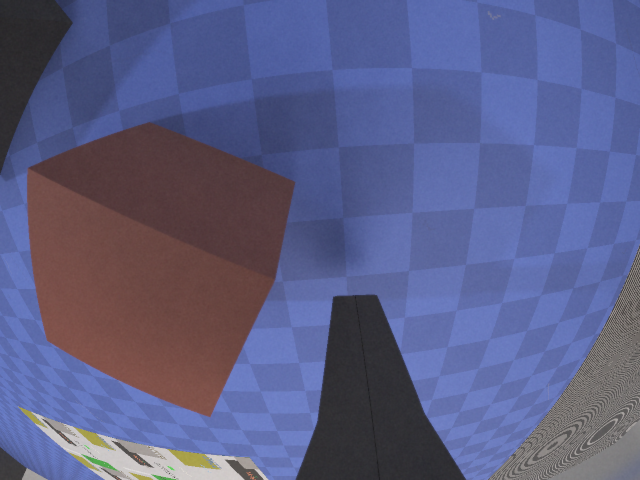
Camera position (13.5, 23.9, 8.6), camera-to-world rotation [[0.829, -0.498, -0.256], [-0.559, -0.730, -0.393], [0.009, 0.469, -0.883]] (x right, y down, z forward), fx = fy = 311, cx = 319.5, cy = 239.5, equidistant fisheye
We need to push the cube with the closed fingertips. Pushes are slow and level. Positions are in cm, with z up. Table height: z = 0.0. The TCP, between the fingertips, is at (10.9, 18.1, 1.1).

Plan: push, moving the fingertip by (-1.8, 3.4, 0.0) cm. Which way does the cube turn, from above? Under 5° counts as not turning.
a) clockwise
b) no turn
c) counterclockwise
b

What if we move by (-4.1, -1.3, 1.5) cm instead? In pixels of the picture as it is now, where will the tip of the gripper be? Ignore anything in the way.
(275, 401)
